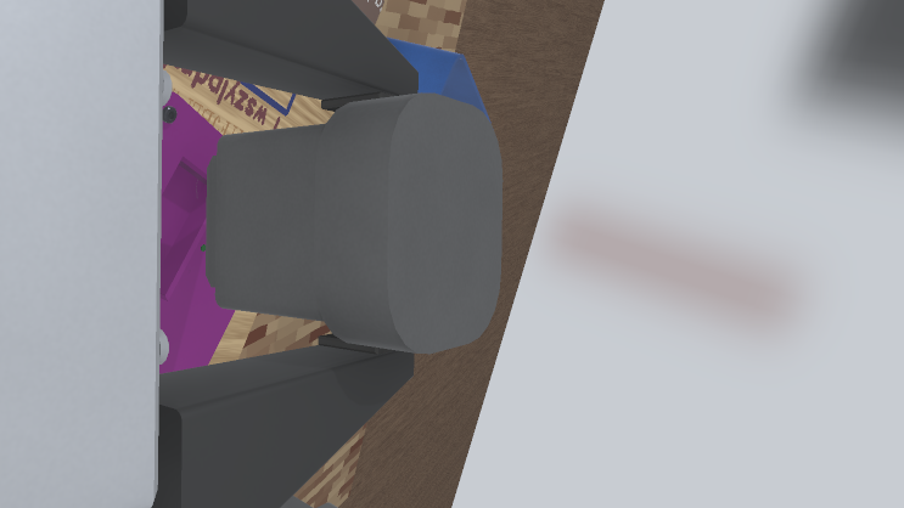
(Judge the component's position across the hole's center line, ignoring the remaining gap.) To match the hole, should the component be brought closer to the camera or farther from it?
Closer

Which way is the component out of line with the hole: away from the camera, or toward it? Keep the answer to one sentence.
It is out of line away from the camera.

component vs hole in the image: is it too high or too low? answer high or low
high

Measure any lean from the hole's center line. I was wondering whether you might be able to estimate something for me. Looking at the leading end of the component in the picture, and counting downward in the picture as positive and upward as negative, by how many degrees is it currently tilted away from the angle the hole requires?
+14°

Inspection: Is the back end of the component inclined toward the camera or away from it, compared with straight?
The back end is inclined 16° toward the camera.

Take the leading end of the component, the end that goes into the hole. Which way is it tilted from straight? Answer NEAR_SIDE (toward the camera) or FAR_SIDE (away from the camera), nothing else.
FAR_SIDE

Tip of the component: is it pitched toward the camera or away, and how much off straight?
Away, 16°

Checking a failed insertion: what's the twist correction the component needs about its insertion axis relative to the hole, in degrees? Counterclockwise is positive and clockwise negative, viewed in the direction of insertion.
-22°

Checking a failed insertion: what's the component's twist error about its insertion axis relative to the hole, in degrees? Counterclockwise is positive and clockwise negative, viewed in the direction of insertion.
22°
